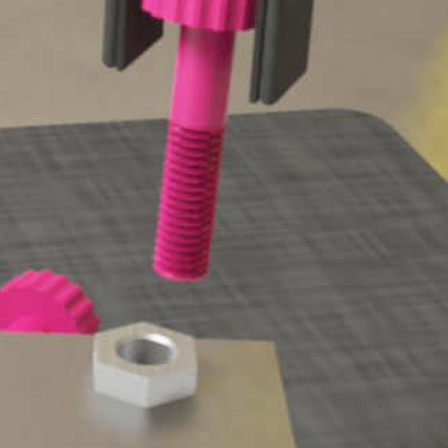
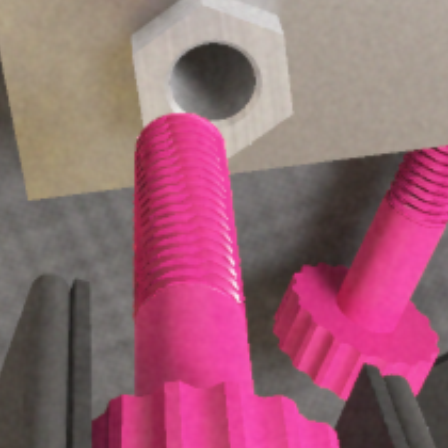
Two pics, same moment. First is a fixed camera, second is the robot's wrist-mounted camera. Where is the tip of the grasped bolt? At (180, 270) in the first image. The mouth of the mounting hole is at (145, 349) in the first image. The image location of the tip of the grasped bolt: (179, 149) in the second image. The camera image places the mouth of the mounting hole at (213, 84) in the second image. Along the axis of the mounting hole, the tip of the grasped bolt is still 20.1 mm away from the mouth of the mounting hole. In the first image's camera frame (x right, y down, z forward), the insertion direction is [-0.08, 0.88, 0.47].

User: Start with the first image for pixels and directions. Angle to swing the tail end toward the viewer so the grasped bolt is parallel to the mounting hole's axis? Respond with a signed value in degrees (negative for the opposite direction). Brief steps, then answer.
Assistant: If it were straight, the grasped bolt would be seen about 63° from end-on
It's seen about 68° from end-on
Its tail end leans 68 - 63 = 5° away from the viewer, so its leading end points toward the viewer
Final answer: 5
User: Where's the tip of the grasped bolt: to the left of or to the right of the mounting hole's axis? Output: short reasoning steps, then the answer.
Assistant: Leading end at (180, 270), mounting hole at (145, 349)
Gap along the axis ≈ 20.1 mm
Pushed straight in, it lands at (173, 353)
Its miss has a component of 27.3 px to the right
Scale that way ≈ 4.61 px/mm
Offset = 27.3 / 4.61 = 5.9 mm
Final answer: Right
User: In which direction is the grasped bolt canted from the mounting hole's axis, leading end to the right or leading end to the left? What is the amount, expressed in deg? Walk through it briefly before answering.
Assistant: Leading end at (180, 270)
50 mm back along its center line: (207, 43)
If it were straight, that would be at (199, 50)
The difference has a component of 6.9 px to the right
At about 4.95 px/mm, that's 6.9 / 4.95 = 1.4 mm
Its tail end leans asin(1.4 / 50) = 2° that way, so its leading end points to the left
Final answer: 2° left
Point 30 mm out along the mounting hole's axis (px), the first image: (155, 225)
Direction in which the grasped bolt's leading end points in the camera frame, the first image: [-0.11, 0.91, 0.39]
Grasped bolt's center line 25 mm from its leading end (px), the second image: (186, 274)
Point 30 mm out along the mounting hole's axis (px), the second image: (233, 190)
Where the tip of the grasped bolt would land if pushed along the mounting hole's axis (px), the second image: (171, 83)
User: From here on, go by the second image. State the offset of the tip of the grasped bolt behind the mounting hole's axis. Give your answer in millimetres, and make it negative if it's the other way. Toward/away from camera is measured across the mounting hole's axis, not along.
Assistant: -1.2
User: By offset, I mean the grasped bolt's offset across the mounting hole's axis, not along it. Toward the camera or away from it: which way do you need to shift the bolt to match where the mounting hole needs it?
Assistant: Away
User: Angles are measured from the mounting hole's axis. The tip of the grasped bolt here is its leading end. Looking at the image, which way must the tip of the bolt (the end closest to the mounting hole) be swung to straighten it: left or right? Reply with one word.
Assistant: left
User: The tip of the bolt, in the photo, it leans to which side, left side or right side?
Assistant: right
